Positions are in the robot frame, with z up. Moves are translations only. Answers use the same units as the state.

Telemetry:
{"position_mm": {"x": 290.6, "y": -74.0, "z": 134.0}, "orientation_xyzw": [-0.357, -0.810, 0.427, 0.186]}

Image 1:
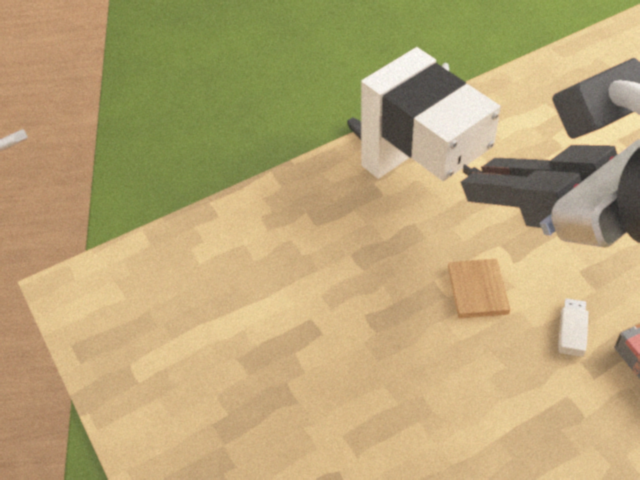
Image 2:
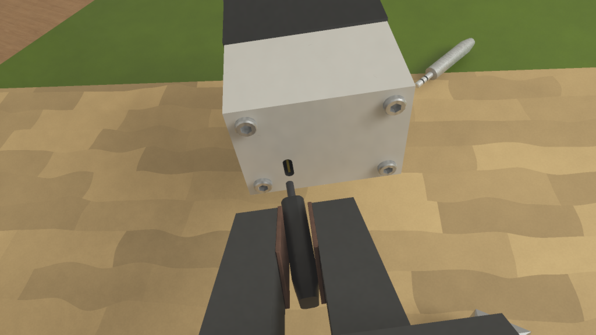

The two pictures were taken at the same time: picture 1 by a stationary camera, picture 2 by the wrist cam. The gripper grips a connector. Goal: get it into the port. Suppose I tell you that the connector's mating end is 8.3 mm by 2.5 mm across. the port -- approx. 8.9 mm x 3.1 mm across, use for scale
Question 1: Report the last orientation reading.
[-0.357, -0.810, 0.427, 0.186]
